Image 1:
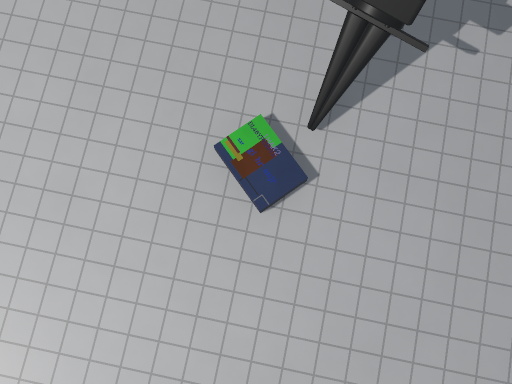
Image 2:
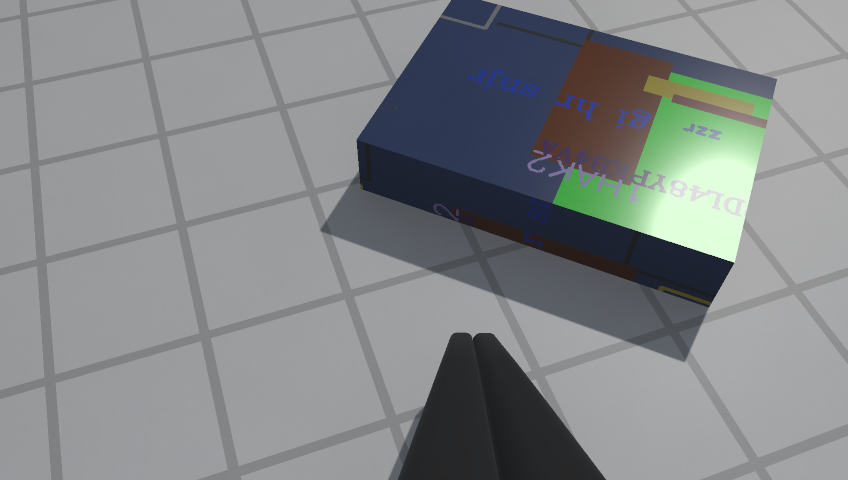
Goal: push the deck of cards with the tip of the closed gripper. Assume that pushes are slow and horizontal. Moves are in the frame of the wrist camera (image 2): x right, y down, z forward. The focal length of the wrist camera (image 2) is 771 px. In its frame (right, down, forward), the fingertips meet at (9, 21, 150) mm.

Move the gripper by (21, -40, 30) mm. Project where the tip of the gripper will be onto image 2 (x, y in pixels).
(554, 160)

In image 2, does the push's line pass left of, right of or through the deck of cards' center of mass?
Through it

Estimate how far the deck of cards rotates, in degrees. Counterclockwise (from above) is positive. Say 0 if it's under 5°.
0
